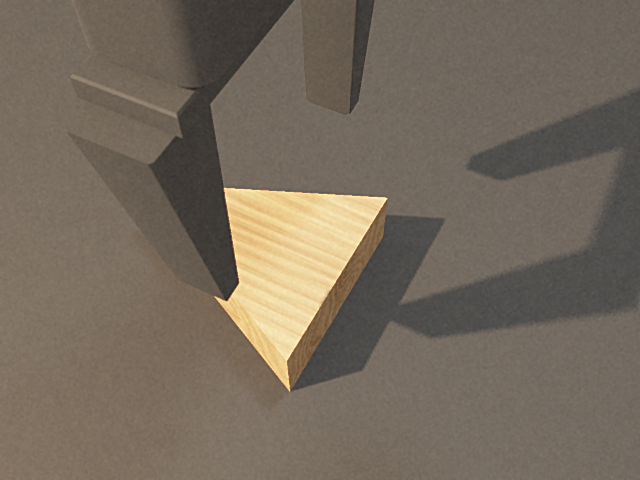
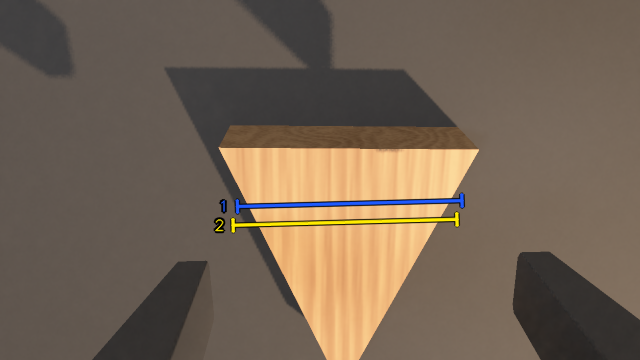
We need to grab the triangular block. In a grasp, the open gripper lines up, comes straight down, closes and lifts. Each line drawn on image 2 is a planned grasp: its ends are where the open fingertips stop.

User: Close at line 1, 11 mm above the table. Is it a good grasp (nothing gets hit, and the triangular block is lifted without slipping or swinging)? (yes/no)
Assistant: yes
